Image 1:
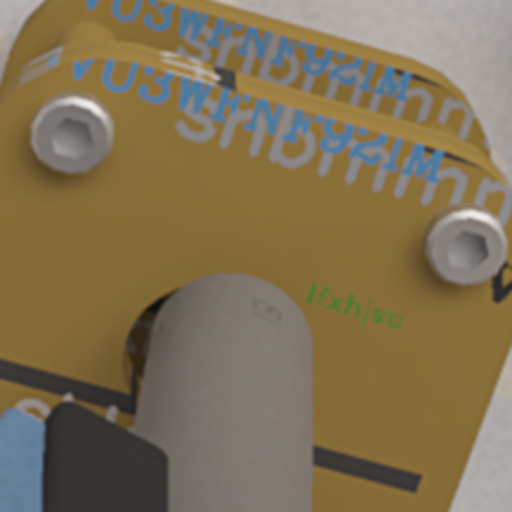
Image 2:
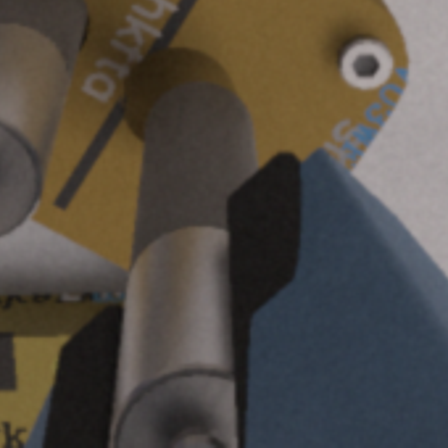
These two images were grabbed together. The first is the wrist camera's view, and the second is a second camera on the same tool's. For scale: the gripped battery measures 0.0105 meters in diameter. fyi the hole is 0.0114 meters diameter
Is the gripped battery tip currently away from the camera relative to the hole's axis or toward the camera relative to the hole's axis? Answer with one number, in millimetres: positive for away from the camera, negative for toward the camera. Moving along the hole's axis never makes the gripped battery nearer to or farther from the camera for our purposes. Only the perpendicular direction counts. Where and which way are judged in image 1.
-2.5

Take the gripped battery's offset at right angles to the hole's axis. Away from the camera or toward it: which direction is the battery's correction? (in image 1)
Away from the camera.

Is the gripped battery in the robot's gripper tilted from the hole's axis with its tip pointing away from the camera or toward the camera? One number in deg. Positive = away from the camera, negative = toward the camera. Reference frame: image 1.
-1

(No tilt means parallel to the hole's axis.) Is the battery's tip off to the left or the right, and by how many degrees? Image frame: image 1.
The right, 5°

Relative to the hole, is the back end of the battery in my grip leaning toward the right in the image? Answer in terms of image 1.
No

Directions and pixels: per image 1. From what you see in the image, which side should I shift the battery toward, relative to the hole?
The left

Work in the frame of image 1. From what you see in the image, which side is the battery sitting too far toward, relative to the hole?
The right
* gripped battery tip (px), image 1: (232, 344)
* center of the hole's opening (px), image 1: (208, 362)
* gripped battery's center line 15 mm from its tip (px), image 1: (218, 480)
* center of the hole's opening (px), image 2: (178, 101)
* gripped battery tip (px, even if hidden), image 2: (199, 131)
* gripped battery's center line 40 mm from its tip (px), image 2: (200, 405)
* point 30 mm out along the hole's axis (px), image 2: (170, 296)
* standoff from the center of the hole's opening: 2.2 mm
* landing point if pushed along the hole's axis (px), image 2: (199, 120)
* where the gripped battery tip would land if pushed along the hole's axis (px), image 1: (230, 327)

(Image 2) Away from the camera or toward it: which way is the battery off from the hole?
away

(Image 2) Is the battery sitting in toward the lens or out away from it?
out
